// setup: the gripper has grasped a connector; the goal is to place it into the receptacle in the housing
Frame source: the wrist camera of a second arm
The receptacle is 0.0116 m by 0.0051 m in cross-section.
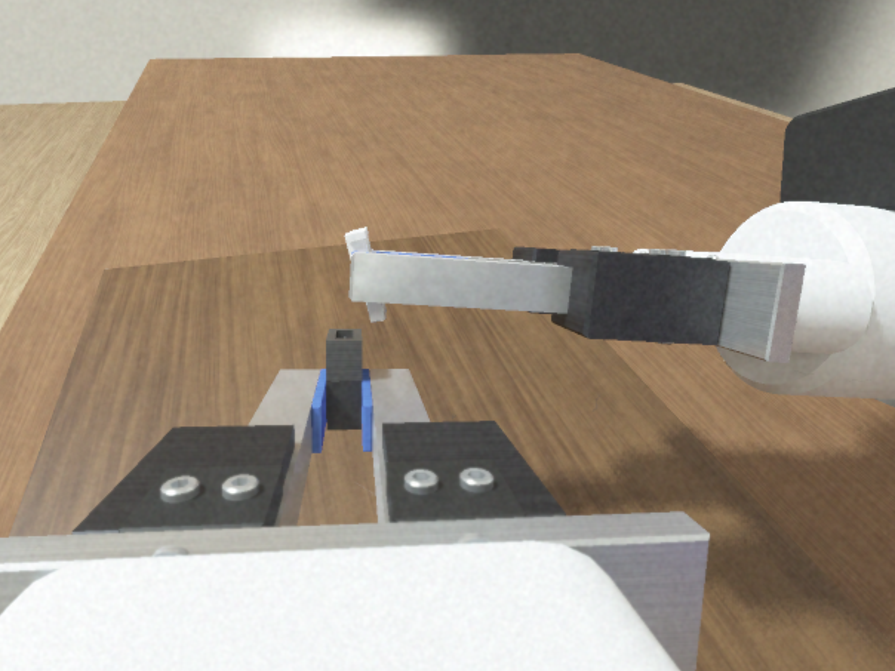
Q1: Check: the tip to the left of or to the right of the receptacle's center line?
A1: Right
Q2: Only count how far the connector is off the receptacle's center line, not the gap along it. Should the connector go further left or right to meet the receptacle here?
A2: left
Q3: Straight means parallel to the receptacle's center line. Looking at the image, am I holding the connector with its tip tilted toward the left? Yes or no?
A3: No
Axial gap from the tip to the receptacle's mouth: 4.6 mm
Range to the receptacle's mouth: 14.7 cm
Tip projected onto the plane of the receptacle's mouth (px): [378, 331]
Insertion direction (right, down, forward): [-0.02, 0.99, 0.15]
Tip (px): [379, 316]
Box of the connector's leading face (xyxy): [370, 310, 386, 323]
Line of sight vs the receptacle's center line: 78°
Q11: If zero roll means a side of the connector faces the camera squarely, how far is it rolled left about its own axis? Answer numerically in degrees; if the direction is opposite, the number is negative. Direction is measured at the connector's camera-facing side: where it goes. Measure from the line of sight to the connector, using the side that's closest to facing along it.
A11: +5
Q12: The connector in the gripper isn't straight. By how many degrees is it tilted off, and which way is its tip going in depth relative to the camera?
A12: 4°, tip away from the camera
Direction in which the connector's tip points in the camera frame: [0.23, 0.94, 0.23]
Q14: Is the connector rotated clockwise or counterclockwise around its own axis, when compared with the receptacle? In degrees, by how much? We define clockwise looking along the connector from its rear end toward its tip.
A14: Clockwise, 5°
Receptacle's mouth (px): [344, 334]
